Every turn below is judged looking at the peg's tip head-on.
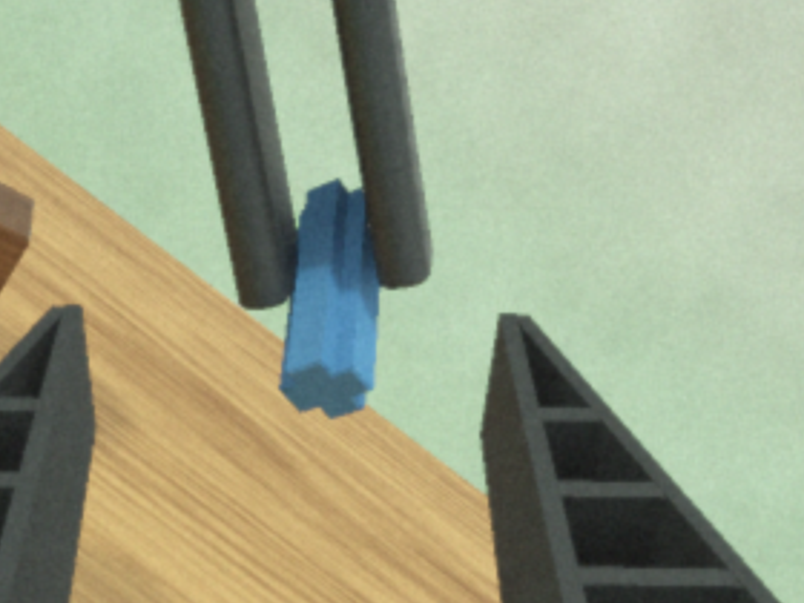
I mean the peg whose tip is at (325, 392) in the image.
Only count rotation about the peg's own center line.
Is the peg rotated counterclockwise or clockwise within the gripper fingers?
Counterclockwise
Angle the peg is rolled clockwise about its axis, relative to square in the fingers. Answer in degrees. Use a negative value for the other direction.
-19
